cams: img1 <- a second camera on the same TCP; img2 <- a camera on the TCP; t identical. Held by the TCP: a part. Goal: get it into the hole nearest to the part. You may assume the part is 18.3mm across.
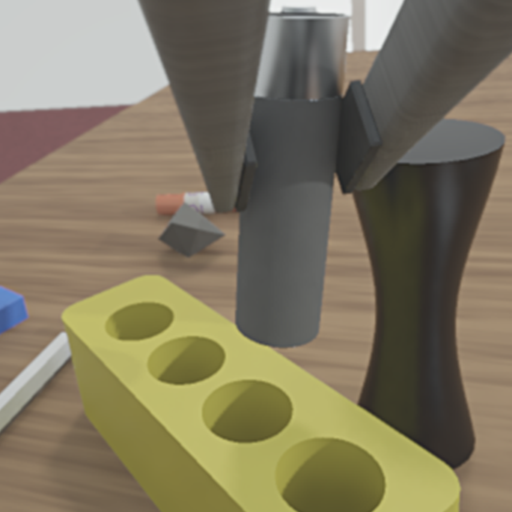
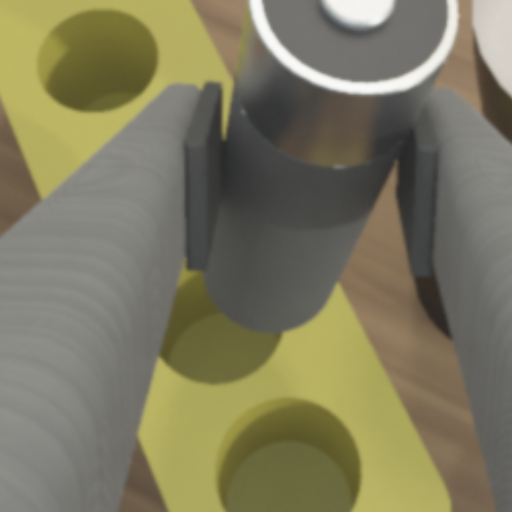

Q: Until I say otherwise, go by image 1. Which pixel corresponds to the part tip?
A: x=276, y=325
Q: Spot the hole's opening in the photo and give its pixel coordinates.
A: x=246, y=409
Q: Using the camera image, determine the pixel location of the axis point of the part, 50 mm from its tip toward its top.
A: x=292, y=96
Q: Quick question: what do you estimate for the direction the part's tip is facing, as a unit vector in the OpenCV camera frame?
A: [0.00, 0.93, 0.36]
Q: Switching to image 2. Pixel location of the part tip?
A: x=269, y=269
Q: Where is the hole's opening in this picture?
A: x=216, y=316
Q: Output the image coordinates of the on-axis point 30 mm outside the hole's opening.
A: x=202, y=243
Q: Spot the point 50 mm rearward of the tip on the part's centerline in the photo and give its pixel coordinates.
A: x=327, y=87
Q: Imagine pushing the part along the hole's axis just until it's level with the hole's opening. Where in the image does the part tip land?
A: x=271, y=318
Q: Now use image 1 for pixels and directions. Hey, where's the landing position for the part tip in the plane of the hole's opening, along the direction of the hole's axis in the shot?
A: x=282, y=403
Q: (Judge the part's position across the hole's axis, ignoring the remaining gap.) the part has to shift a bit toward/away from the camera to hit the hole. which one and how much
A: toward, 1 mm
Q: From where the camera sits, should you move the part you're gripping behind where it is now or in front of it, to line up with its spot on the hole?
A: In front
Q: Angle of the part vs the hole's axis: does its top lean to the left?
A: No
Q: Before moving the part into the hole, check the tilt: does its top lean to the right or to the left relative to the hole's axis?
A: Right
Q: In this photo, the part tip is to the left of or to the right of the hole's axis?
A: Right
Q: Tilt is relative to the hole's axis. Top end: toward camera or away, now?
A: away
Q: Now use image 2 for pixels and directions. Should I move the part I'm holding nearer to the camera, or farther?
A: I should move it farther.
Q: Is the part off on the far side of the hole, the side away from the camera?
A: No
